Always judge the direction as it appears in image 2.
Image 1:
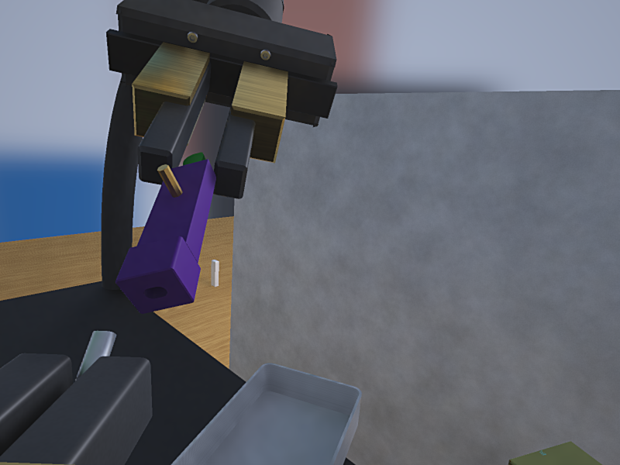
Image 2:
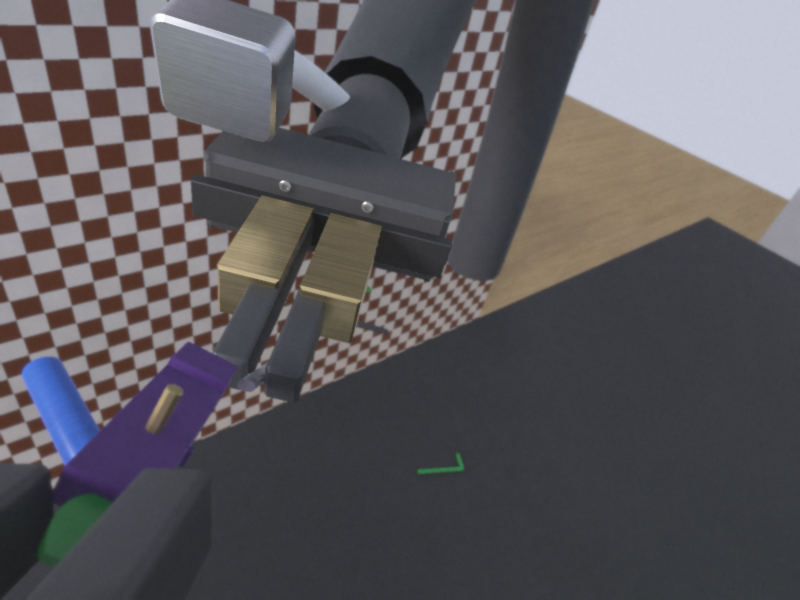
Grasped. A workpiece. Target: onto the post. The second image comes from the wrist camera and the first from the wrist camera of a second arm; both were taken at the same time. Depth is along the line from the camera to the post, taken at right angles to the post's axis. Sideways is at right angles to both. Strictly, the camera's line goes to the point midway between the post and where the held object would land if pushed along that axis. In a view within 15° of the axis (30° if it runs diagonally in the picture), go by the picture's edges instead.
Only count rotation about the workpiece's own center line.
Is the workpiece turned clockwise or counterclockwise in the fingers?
clockwise

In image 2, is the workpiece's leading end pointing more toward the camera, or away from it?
away
